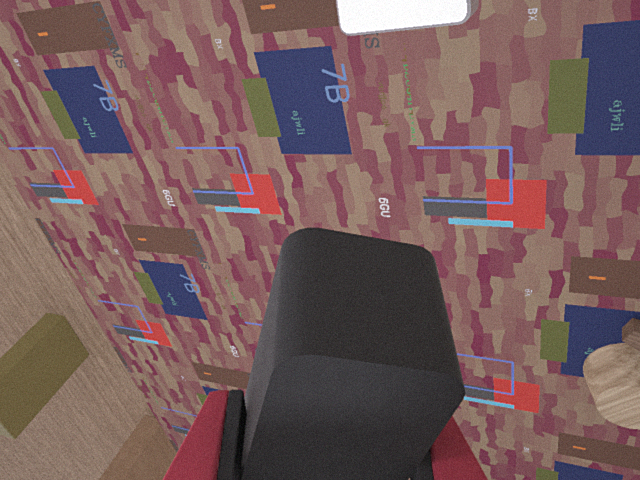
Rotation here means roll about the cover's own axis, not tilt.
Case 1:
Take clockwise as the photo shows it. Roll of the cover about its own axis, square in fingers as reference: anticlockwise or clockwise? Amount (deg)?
clockwise, 13°
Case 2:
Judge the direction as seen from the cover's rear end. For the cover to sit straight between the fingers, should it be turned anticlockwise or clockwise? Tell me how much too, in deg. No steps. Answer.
anticlockwise, 13°
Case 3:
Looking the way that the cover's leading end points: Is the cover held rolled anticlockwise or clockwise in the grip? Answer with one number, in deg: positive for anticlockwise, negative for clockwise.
-13
